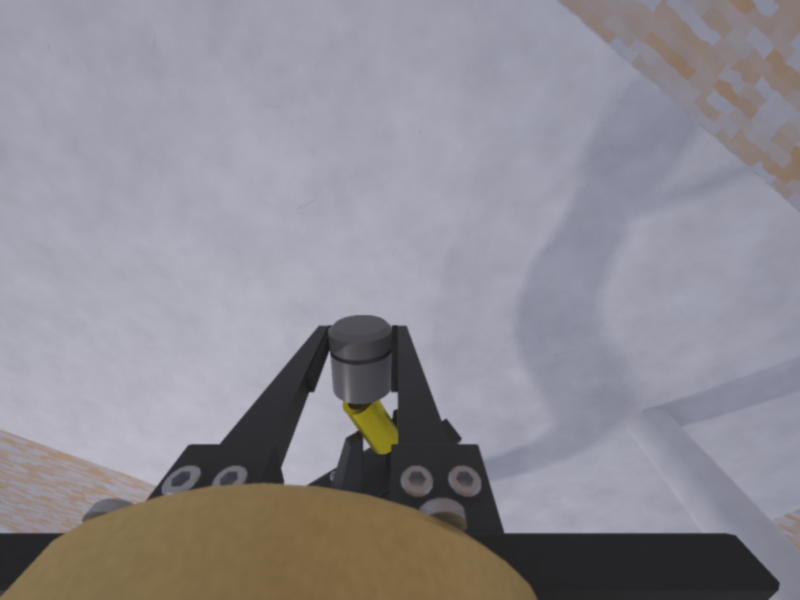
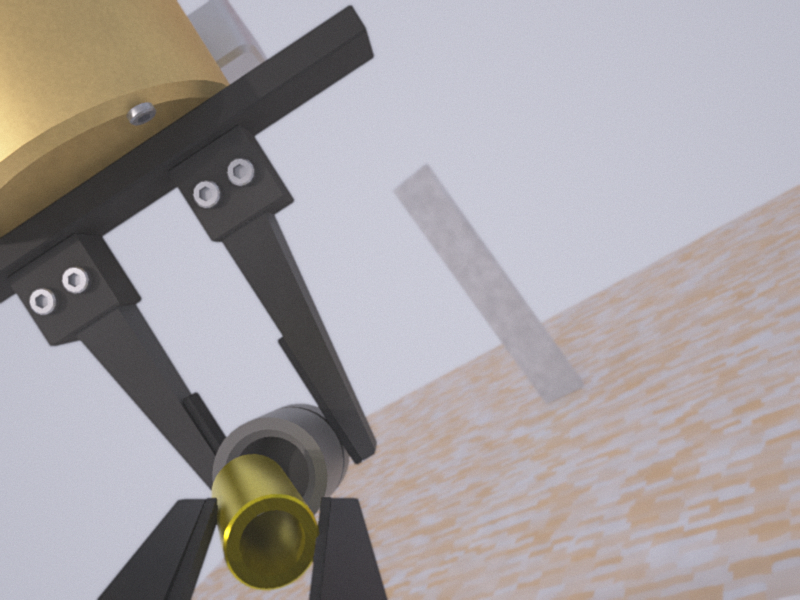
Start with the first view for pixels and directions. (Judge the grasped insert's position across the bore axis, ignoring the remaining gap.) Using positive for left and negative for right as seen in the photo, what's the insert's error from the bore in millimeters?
+2 mm

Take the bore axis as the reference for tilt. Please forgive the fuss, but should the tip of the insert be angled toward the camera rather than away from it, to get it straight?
No

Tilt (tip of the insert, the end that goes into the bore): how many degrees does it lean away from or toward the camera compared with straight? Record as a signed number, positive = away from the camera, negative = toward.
-12°

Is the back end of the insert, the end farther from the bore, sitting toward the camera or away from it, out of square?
Away from it

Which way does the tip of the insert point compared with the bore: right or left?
Left

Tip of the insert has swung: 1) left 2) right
1
